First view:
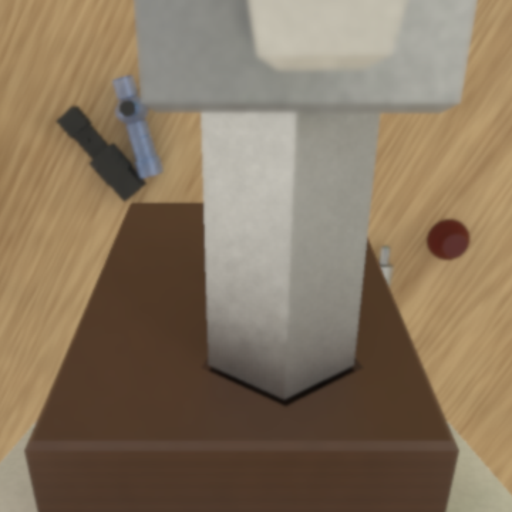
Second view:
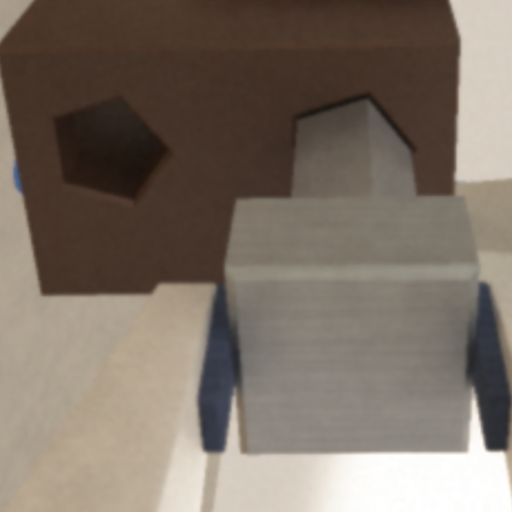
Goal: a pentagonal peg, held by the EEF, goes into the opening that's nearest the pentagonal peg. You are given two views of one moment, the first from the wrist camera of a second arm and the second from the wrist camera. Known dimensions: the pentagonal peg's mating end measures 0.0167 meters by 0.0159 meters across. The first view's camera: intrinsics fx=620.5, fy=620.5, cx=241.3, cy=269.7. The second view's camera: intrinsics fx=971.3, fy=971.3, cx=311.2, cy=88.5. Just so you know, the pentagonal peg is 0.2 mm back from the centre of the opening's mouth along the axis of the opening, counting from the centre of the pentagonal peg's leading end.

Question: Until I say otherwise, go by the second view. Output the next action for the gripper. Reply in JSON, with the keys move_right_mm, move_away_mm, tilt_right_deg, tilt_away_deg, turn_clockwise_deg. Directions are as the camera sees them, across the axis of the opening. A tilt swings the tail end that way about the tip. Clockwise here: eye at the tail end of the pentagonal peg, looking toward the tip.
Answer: {"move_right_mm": 0.0, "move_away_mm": -0.1, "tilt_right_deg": 0, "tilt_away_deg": 0, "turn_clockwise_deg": 0}
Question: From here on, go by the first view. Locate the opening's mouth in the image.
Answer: (280, 352)
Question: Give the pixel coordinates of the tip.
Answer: (279, 351)
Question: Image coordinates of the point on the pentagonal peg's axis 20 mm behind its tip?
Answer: (285, 193)
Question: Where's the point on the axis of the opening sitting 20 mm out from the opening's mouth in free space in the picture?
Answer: (286, 194)
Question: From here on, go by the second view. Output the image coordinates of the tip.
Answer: (348, 151)
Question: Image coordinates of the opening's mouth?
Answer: (348, 150)
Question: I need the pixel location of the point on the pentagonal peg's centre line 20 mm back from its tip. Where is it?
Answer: (350, 229)
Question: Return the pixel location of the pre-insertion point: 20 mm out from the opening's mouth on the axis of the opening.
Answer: (349, 228)
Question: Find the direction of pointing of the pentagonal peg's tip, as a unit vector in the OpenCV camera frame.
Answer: [0.02, -0.43, 0.90]
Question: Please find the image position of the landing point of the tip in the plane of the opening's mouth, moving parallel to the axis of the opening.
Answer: (348, 150)
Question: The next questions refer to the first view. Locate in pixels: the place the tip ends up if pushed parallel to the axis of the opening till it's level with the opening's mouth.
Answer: (279, 352)
